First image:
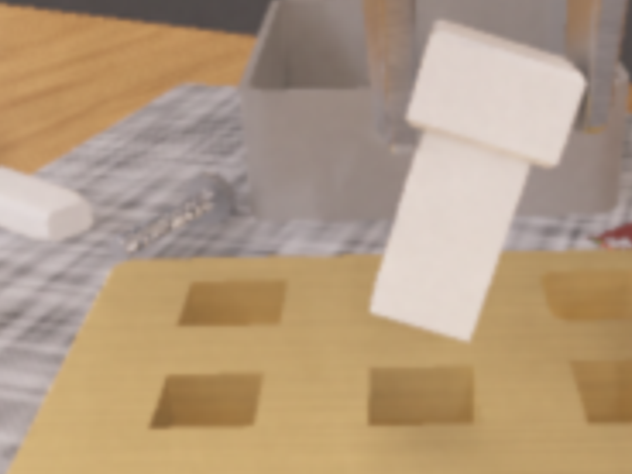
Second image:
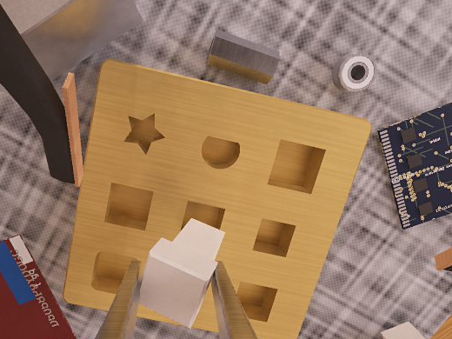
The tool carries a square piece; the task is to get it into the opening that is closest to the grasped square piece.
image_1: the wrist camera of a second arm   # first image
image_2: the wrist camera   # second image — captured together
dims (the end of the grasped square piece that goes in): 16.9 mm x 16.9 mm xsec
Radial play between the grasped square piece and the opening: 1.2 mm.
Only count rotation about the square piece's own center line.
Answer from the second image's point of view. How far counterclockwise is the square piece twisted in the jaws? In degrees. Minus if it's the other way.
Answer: -17
